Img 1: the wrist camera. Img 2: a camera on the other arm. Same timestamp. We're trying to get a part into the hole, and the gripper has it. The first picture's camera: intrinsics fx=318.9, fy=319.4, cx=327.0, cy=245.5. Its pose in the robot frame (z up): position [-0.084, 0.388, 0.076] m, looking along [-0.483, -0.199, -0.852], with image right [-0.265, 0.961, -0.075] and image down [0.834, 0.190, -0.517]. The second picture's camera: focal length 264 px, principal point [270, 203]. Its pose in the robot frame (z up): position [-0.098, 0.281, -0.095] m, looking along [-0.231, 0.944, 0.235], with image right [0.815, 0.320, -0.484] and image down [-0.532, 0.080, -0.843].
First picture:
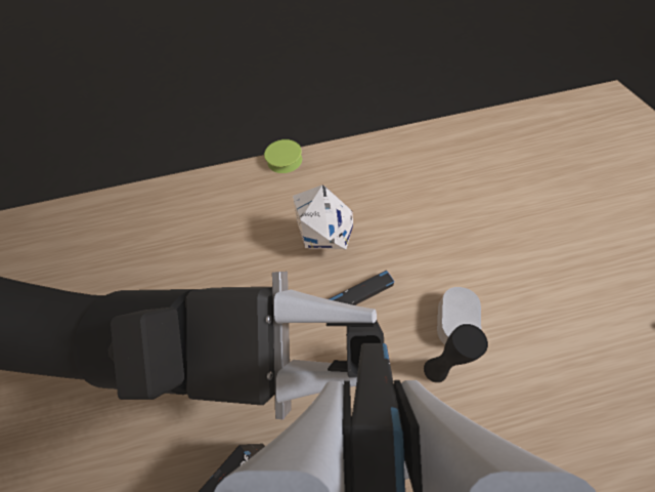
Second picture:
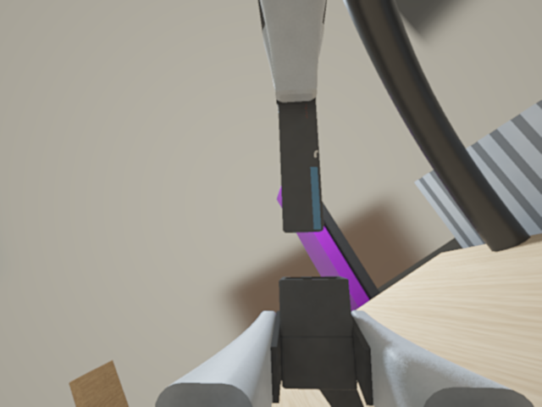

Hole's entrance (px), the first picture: [365, 354]
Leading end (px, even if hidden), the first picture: [374, 360]
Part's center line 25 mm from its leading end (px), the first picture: [375, 378]
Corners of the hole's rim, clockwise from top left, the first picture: [349, 335], [380, 335], [382, 374], [351, 374]
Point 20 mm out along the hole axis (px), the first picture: [367, 366]
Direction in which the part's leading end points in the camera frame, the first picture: [0.14, 0.06, 0.99]
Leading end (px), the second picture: [302, 232]
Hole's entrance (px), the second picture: [311, 277]
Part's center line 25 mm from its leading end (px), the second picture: [300, 173]
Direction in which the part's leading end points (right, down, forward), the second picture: [0.03, 0.99, -0.15]
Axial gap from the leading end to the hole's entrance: 1.80 cm
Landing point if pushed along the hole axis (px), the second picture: [305, 277]
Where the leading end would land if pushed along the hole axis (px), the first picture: [372, 350]
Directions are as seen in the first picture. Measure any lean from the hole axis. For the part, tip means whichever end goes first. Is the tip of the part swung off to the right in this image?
Yes.
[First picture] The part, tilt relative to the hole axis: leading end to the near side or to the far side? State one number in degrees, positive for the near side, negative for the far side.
-1
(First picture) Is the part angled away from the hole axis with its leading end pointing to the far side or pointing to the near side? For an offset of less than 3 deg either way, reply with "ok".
ok
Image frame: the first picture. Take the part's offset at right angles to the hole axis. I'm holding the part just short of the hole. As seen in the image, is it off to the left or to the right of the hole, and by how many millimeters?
To the right, 3.9 mm
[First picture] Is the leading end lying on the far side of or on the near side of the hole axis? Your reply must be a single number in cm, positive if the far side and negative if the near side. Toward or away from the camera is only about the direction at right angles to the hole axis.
-0.18
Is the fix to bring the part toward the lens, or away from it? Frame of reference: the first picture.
Away from the lens, 1.8 mm.
